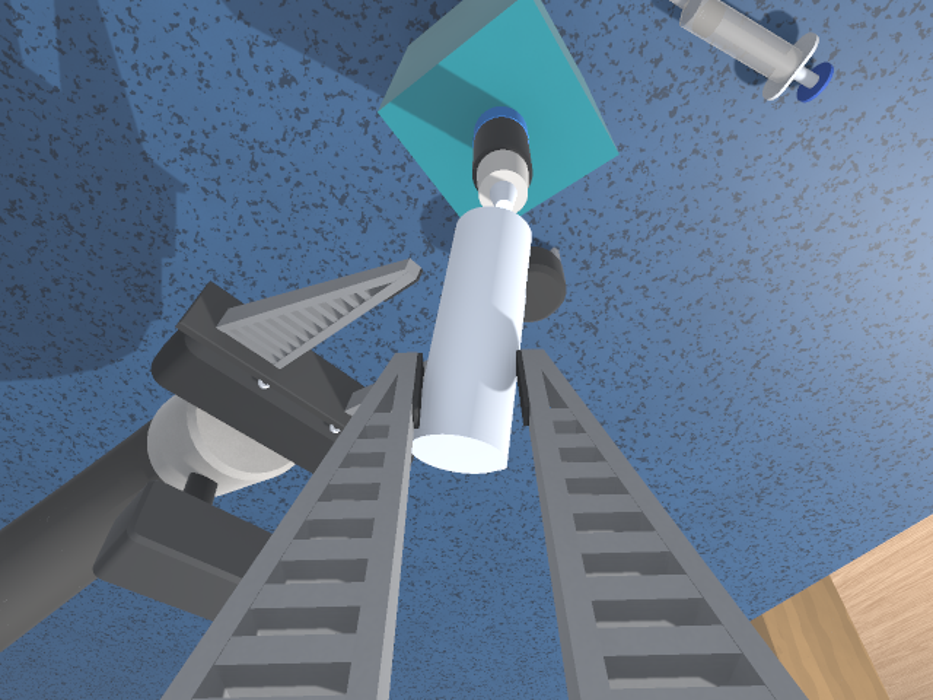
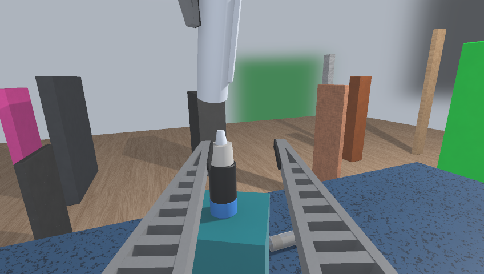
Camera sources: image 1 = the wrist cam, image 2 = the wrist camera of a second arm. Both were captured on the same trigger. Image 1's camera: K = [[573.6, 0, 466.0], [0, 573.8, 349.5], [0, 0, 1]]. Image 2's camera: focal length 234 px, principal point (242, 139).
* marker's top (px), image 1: (503, 207)
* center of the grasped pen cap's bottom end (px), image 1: (493, 234)
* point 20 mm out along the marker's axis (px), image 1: (505, 245)
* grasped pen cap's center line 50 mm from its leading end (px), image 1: (461, 429)
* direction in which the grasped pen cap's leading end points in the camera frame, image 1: [0.14, -0.84, 0.53]
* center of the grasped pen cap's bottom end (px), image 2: (212, 97)
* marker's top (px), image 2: (220, 130)
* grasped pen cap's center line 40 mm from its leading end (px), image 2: (216, 22)
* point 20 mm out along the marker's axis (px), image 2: (219, 97)
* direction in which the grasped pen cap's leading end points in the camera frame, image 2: [-0.12, 0.84, 0.53]
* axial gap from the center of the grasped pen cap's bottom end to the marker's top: 20 mm
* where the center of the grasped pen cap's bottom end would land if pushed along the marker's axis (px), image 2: (213, 130)
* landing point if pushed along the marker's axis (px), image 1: (492, 196)

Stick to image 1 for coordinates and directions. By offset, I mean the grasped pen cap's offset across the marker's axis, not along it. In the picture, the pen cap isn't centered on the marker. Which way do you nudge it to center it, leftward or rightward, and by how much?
Rightward, 3 mm

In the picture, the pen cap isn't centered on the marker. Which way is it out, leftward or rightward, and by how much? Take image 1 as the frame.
Leftward, 3 mm

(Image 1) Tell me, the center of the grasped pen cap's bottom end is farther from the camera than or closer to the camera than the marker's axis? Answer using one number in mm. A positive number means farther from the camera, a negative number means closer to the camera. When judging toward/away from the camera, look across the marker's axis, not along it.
-3

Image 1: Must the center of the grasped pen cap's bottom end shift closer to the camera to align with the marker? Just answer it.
no

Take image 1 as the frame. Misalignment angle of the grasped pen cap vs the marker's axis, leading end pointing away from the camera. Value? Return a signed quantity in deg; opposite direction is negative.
-18

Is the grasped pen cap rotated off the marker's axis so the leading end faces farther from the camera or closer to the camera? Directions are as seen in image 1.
closer

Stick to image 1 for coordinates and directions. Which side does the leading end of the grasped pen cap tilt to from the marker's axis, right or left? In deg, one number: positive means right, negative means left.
8

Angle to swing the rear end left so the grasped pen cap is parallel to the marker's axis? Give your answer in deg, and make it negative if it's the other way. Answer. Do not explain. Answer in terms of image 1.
-8
